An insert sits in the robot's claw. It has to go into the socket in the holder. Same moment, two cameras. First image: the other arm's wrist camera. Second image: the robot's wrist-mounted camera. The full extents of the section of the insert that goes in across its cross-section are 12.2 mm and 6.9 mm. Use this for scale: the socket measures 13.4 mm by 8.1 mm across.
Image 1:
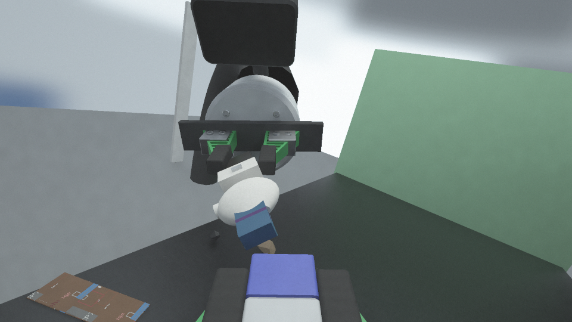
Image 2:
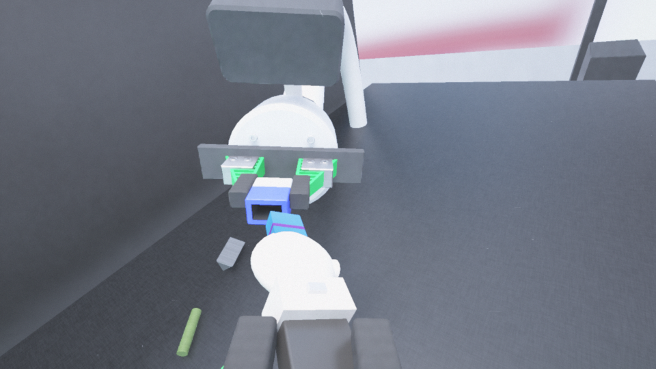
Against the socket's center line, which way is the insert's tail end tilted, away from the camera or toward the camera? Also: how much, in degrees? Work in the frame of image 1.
6 deg away

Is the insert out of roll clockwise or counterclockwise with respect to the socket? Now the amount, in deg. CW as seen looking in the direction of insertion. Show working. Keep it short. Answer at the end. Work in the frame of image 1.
Across its leading end, its midline runs from (242, 243) to (274, 229)
Matched to the socket, that would run from (241, 239) to (275, 233)
So it's rolled about 19° clockwise
Answer: 19 deg clockwise

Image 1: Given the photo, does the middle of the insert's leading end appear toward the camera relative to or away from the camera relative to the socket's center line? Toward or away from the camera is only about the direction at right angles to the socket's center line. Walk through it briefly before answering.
Image 1: leading end at (258, 236), socket at (282, 268)
Image 2: leading end at (282, 219), socket at (266, 212)
Let g be the gap along the axis, d the offset away from image 1's camera, and s the offset to the right in image 1
s ≈ -8.5 mm
In image 1 it looks 9.7 mm out along the axis: 0.78 g - 0.62 d - 0.04 s = 9.7
In image 2 it looks 0.8 mm out along the axis: 0.55 g + 0.77 d + 0.34 s = 0.8
Solving: g = 10.1 mm, d = -2.4 mm
Answer: Toward

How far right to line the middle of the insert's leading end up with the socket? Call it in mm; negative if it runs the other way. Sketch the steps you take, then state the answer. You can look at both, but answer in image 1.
Leading end at (258, 236), socket at (282, 268)
Gap along the axis ≈ 10.1 mm
Pushed straight in, it lands at (255, 260)
Its miss has a component of 27.7 px left
Scale that way ≈ 3.26 px/mm
Offset = 27.7 / 3.26 = 8.5 mm
Answer: +8.5

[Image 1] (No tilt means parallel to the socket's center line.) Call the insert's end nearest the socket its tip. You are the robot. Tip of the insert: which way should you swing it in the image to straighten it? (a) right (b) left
b

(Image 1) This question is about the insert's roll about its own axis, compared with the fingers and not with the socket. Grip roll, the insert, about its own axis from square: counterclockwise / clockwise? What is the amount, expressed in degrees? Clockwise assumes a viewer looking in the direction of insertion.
19 deg clockwise
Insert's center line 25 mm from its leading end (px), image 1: (248, 199)
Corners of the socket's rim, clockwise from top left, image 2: (250, 204), (281, 205), (282, 220), (252, 220)
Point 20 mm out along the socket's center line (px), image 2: (257, 240)
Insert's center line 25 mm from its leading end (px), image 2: (294, 265)
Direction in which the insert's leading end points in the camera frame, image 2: [-0.28, -0.50, 0.82]
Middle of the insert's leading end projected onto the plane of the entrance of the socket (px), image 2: (285, 207)
